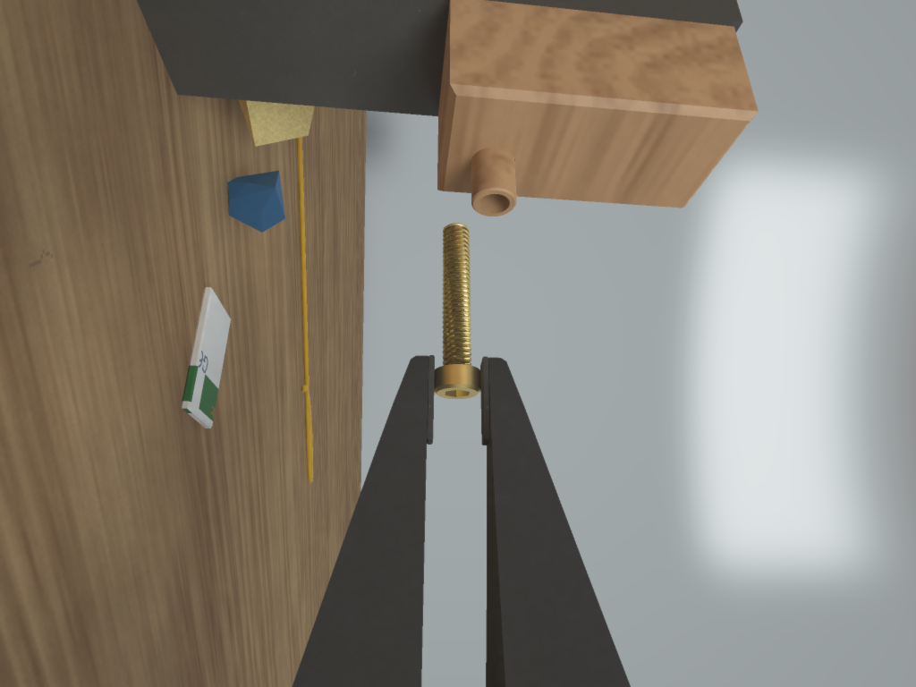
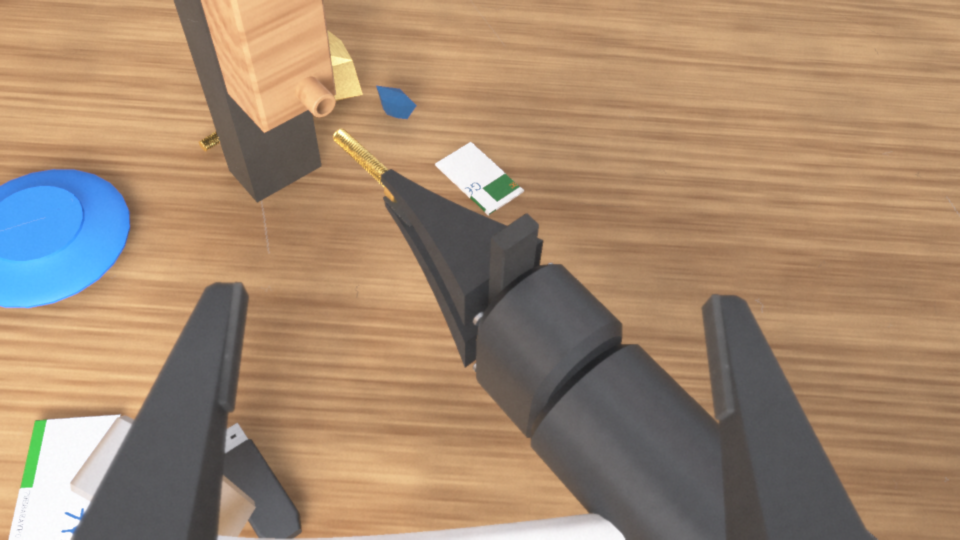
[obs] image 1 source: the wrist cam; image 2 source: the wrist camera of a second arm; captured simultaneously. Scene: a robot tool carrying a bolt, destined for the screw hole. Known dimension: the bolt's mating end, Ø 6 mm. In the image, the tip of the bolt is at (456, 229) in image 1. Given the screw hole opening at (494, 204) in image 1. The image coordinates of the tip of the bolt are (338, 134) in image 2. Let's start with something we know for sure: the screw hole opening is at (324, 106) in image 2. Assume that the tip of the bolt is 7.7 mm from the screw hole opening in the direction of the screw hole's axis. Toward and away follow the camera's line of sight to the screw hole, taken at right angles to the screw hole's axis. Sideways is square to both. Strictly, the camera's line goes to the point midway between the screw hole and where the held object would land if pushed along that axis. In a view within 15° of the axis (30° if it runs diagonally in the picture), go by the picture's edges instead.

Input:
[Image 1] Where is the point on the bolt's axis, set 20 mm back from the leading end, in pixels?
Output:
(456, 313)
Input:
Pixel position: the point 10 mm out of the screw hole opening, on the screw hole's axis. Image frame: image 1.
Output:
(495, 241)
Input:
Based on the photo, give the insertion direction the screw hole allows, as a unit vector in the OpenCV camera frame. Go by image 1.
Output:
[0.00, -0.92, 0.40]
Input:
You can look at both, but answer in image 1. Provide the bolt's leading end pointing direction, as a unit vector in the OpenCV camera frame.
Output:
[-0.01, -0.93, 0.36]
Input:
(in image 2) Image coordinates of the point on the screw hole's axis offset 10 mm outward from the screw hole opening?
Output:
(340, 122)
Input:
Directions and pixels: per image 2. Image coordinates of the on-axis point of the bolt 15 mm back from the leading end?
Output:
(363, 157)
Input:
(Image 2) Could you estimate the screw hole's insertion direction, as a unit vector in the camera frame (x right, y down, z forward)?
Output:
[-0.65, -0.65, 0.39]
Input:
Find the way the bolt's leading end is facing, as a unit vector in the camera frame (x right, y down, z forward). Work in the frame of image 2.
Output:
[-0.68, -0.63, 0.38]
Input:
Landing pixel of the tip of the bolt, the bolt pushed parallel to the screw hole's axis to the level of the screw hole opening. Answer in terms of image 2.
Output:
(327, 122)
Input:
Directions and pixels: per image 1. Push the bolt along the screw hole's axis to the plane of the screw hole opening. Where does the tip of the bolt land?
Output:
(456, 201)
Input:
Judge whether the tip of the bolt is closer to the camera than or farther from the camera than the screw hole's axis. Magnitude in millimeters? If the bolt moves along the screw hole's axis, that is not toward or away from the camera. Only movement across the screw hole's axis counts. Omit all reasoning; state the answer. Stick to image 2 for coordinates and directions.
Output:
7.9 mm farther
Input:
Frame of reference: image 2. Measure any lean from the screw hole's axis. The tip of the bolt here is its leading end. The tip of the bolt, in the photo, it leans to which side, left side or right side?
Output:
left
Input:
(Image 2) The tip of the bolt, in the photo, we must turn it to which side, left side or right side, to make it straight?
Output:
right
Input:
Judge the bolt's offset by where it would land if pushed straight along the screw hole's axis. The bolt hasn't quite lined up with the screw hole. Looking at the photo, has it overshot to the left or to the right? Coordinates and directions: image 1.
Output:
It has overshot to the left.
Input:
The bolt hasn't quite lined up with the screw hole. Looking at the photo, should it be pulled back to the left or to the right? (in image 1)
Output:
It should be pulled back to the right.
